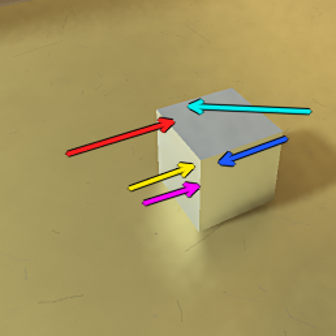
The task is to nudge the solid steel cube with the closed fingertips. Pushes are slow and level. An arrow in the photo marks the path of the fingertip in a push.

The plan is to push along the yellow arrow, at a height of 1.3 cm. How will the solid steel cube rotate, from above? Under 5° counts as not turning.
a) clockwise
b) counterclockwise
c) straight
a
